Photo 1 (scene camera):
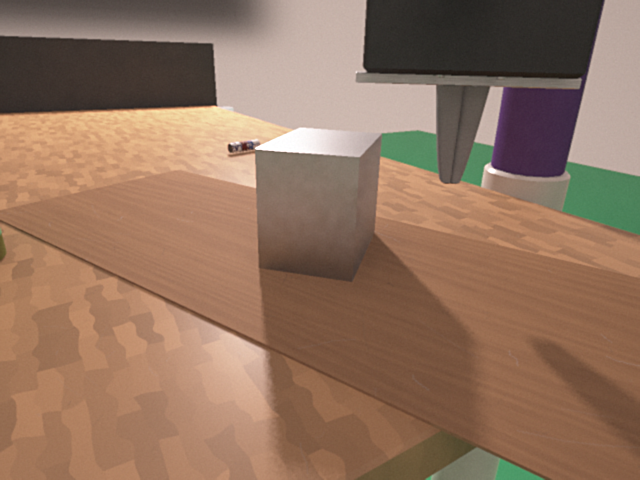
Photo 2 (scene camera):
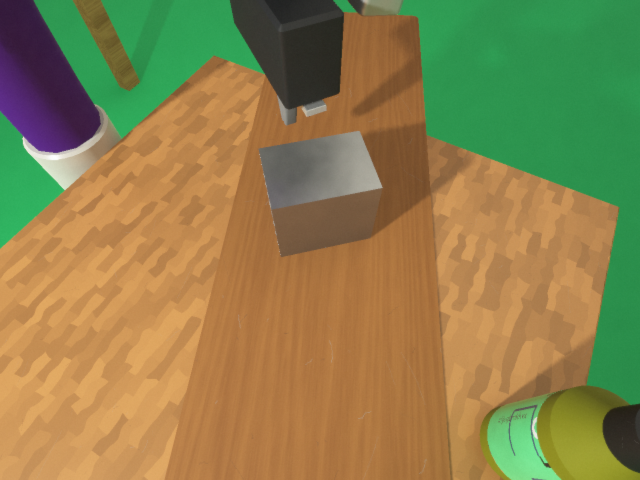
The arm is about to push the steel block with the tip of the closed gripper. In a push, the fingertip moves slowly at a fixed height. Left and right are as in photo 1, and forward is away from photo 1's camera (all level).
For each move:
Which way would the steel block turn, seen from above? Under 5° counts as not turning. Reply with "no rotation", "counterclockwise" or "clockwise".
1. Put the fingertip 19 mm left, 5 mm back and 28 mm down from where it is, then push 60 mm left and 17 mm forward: no rotation
